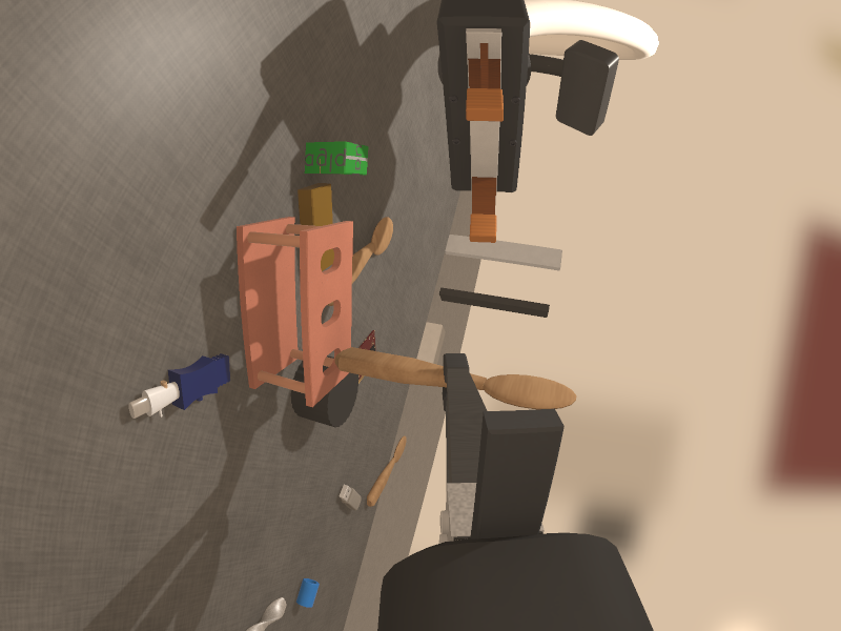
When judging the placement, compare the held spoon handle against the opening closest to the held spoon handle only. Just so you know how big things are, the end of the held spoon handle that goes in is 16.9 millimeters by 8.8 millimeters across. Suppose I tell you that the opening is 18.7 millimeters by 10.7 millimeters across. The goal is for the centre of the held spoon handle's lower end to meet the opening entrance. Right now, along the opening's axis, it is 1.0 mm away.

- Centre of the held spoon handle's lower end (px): [340, 357]
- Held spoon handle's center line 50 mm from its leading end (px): [435, 375]
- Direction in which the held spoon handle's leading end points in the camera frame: [-0.94, -0.13, 0.32]
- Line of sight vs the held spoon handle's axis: 61°
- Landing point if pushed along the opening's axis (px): [338, 357]
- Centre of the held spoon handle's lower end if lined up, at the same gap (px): [333, 362]
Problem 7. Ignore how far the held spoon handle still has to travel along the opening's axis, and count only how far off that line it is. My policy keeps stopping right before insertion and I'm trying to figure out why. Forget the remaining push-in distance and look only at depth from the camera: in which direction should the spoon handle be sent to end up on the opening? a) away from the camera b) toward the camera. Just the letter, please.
b
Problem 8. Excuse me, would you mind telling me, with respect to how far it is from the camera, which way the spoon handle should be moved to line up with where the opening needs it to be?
Nearer the camera
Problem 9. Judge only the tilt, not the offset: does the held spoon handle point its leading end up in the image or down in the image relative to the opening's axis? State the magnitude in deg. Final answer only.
Down, 1°
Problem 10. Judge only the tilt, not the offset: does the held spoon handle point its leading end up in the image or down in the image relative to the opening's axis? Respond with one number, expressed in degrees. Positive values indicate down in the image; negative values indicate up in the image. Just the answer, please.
1
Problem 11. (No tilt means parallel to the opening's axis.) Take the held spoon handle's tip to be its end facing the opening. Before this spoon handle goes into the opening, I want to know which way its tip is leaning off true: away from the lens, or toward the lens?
Away from the lens
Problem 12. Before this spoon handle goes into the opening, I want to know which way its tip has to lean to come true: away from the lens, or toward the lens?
Toward the lens
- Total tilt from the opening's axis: 4°
